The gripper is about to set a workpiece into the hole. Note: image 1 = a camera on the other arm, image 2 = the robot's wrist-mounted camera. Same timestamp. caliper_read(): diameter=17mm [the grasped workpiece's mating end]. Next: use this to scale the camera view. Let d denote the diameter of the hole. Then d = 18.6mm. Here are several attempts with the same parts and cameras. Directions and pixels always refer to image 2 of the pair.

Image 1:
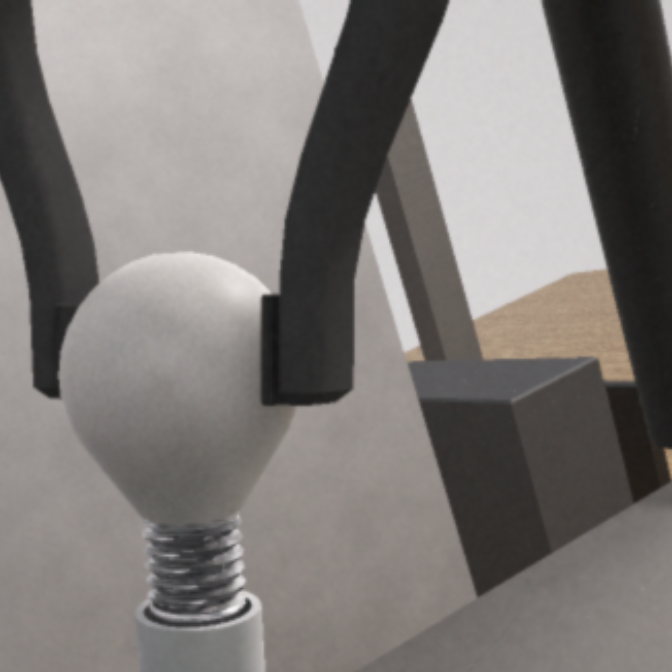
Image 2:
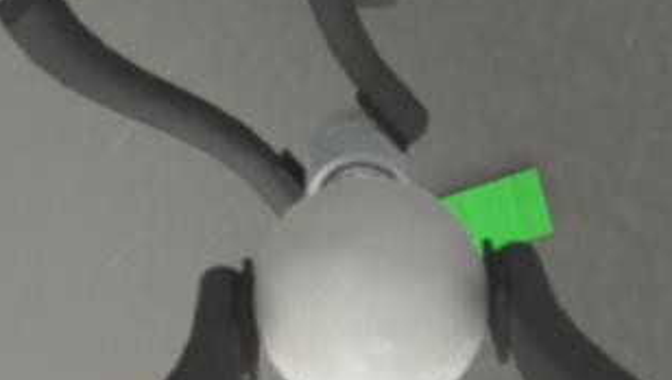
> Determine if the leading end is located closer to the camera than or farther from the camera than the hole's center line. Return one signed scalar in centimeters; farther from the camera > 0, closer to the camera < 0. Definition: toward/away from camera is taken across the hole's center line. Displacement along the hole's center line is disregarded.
0.0

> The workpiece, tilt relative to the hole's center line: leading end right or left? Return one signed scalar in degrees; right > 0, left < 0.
0
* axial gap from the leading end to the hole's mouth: 0.0 cm

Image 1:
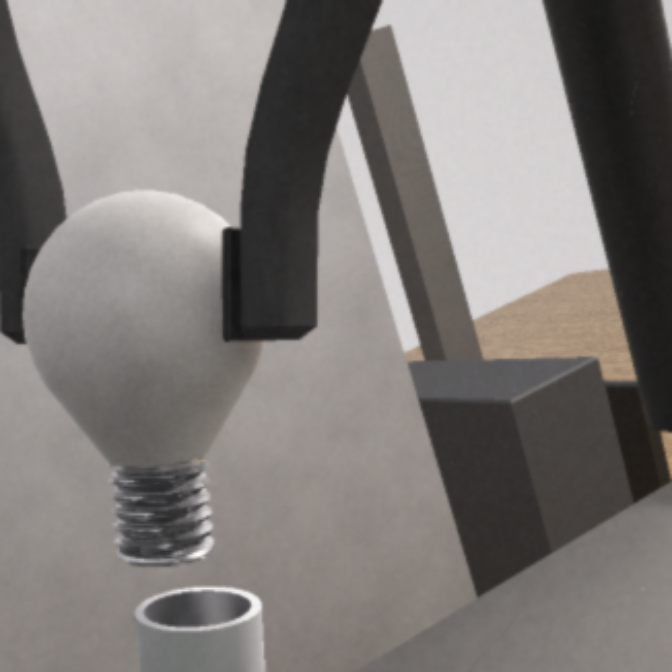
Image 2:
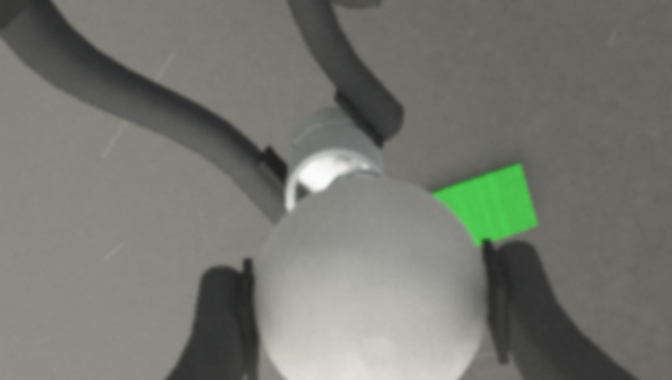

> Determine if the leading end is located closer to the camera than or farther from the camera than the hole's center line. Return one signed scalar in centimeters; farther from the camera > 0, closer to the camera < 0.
-0.2

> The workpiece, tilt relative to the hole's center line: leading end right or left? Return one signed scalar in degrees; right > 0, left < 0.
0
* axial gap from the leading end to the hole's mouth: 1.0 cm
